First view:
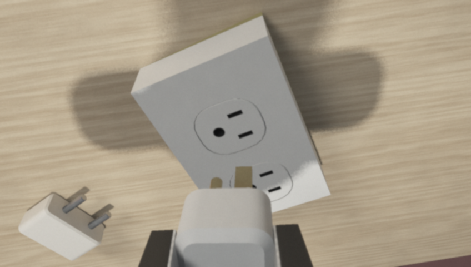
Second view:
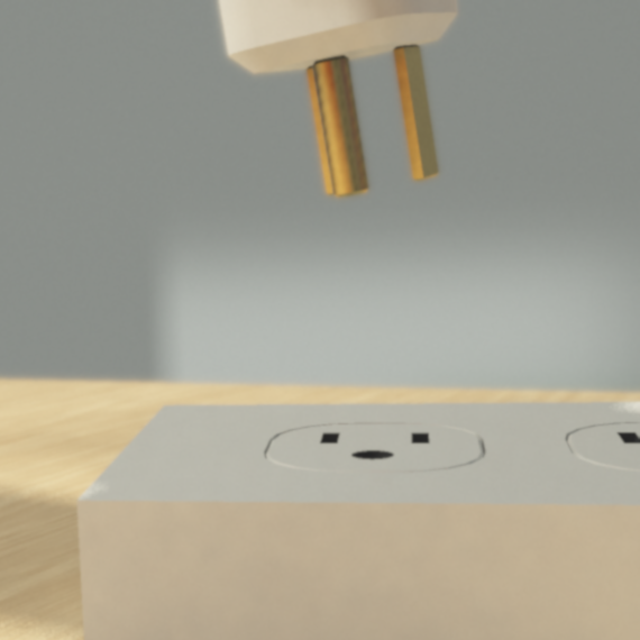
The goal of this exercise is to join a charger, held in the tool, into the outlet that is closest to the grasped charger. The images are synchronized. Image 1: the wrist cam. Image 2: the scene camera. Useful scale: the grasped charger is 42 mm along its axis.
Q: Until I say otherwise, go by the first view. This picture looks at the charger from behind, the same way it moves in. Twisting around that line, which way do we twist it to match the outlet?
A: Counterclockwise.
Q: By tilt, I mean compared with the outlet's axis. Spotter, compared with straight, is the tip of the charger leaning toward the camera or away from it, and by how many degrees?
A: Away from the camera, 7°
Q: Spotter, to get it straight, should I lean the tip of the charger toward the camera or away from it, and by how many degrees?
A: Toward the camera, 7°
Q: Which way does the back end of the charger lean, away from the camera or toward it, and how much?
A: Toward the camera, 7 degrees.
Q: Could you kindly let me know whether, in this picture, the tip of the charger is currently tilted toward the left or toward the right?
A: The tip is tilted toward the right.
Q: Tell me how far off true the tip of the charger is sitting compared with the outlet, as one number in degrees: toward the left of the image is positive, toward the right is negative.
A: -4°
